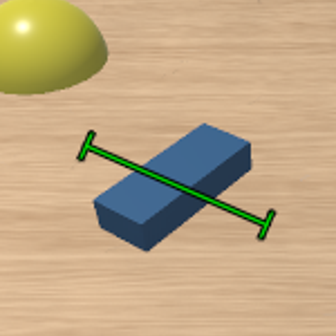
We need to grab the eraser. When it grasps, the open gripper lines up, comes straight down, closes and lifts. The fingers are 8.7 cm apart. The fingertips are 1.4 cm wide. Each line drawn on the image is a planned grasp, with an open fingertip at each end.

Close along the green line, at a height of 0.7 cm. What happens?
It's held firmly, and lifts cleanly.
